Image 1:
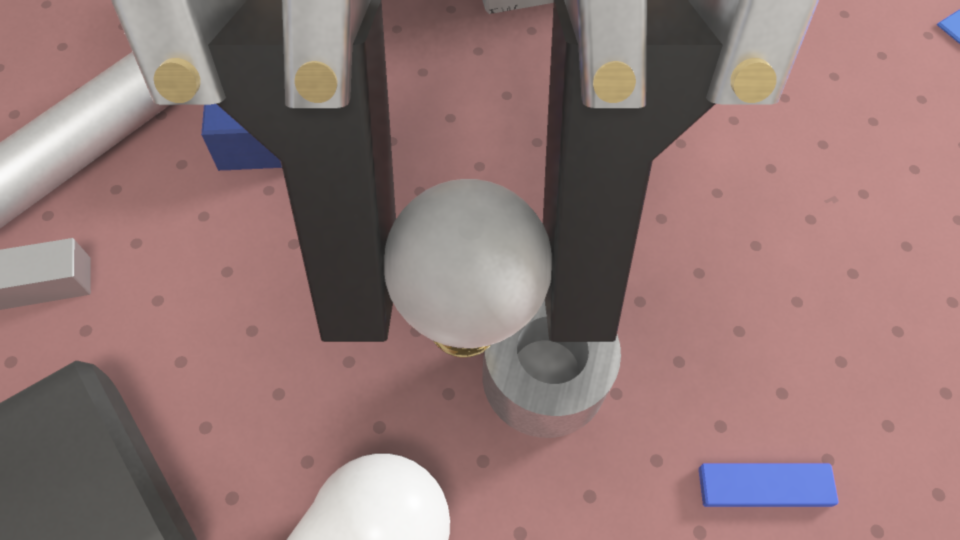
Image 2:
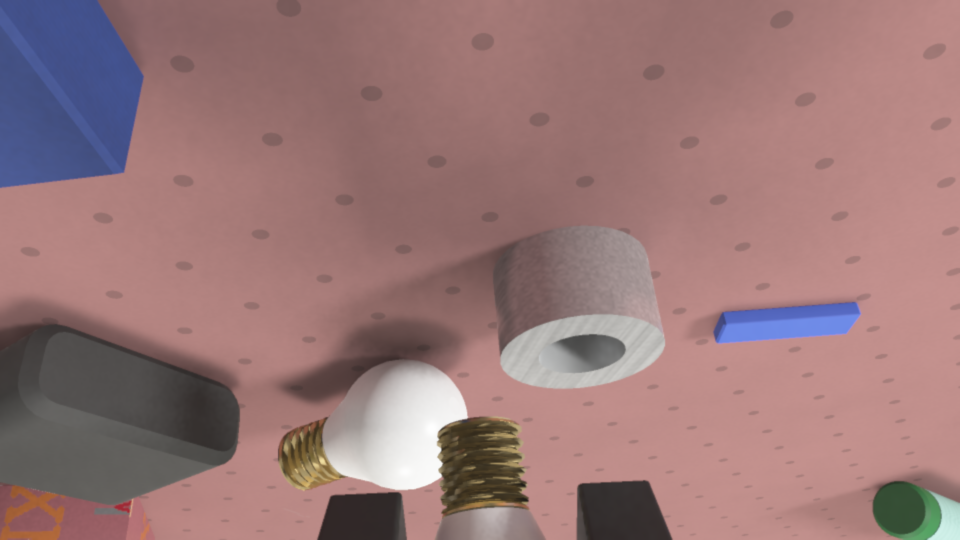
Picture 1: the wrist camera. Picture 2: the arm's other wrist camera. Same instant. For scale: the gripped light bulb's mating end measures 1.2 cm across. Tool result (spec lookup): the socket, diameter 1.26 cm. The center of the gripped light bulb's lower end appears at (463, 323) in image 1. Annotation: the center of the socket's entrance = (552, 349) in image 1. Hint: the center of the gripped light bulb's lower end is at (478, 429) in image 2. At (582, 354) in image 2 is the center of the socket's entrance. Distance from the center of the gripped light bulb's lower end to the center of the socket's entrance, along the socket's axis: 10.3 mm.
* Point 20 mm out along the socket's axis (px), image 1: (566, 303)
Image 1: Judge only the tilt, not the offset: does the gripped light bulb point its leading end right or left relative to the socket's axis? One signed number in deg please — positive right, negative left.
-1.5
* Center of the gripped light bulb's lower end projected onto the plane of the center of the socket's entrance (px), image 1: (462, 346)
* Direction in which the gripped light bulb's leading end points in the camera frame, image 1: [-0.04, 0.37, 0.93]
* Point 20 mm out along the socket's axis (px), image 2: (602, 490)
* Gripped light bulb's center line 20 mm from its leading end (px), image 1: (466, 279)
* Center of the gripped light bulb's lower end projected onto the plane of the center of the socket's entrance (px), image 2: (473, 361)
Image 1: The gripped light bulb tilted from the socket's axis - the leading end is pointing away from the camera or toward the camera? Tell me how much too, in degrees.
3.8° away
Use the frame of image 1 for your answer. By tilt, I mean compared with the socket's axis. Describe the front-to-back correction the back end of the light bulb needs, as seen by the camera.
Leaning away from the camera
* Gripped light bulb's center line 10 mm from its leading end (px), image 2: (484, 502)
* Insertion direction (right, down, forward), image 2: [-0.07, -0.85, 0.53]
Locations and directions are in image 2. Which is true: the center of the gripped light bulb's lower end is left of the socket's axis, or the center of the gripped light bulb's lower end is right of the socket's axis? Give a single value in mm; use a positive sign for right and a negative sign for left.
-15.7
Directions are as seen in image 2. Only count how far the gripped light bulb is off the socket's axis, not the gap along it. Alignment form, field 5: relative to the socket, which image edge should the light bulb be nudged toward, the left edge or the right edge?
Right edge
